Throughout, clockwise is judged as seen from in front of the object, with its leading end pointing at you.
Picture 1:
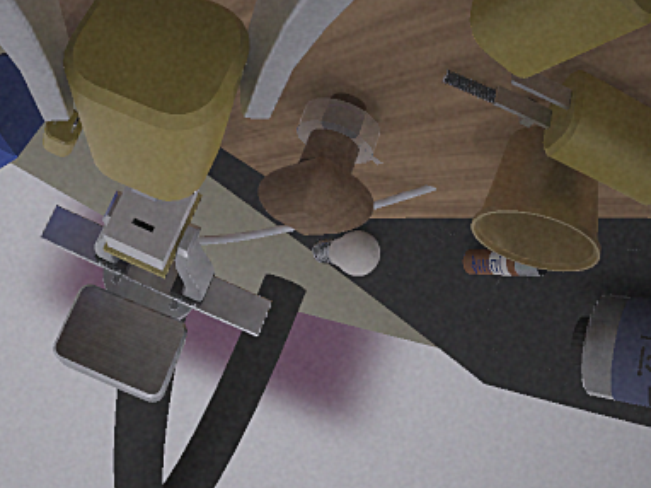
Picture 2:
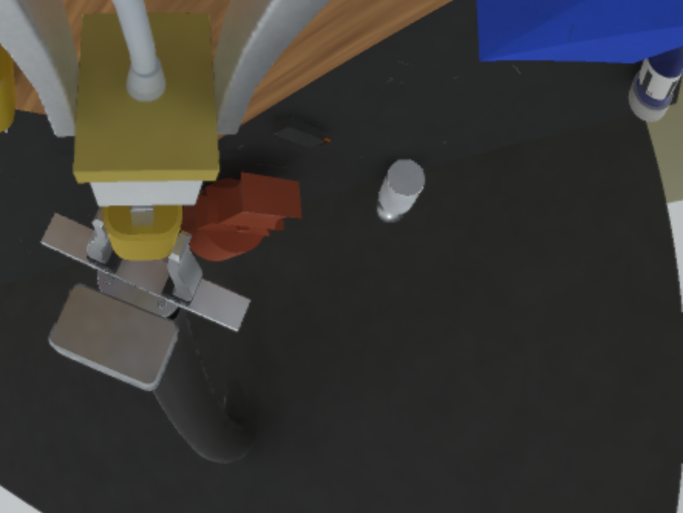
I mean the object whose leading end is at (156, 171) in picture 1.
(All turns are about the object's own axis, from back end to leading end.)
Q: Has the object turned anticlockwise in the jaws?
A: Yes
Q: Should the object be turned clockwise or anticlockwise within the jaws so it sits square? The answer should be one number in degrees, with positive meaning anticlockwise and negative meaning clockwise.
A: -26
